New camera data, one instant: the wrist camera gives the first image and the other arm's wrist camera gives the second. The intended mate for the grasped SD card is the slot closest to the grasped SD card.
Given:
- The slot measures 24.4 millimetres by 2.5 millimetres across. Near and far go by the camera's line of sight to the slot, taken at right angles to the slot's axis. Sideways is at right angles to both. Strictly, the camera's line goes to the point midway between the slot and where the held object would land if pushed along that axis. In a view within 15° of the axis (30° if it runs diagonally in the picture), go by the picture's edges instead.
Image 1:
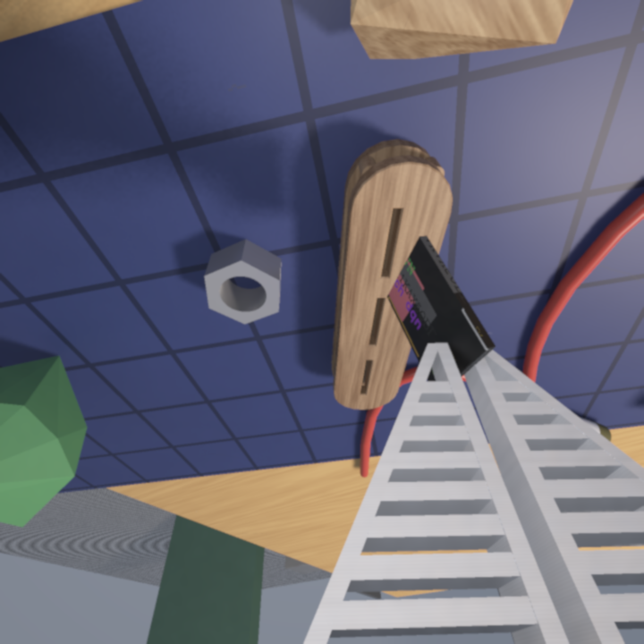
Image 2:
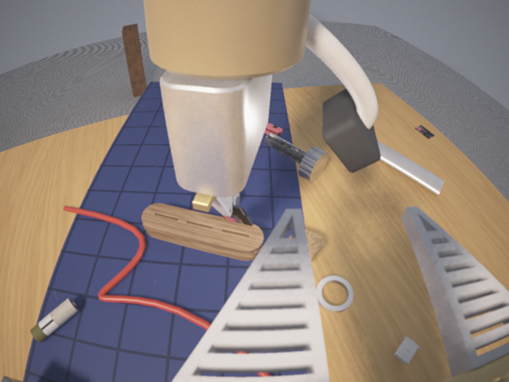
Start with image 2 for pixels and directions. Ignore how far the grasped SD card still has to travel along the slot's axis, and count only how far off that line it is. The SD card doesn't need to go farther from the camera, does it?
Yes, it does.

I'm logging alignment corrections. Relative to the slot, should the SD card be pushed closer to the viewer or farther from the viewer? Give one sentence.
It should be pushed farther from the viewer.

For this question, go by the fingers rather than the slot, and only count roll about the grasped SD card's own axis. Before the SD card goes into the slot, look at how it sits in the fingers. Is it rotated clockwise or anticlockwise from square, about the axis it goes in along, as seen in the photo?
It's rotated clockwise from square.

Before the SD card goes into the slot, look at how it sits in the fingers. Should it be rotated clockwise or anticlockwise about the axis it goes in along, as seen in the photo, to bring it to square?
It should be rotated anticlockwise.

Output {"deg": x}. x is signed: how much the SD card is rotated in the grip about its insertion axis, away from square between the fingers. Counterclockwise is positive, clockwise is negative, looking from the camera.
{"deg": -9}

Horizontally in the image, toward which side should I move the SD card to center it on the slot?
The left.

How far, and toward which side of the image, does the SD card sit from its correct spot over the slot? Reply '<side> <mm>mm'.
right 3.4mm

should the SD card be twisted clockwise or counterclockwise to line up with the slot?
counterclockwise

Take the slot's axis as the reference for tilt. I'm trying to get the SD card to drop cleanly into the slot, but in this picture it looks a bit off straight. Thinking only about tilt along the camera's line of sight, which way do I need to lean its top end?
Away from the camera

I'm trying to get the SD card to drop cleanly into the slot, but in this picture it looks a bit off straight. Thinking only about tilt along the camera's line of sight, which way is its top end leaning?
Toward the camera

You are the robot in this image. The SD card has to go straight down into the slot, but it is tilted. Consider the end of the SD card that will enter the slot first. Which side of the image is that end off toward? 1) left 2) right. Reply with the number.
2

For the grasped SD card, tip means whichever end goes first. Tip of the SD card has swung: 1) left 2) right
2

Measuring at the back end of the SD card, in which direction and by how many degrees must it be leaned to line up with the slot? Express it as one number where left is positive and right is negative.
-17°
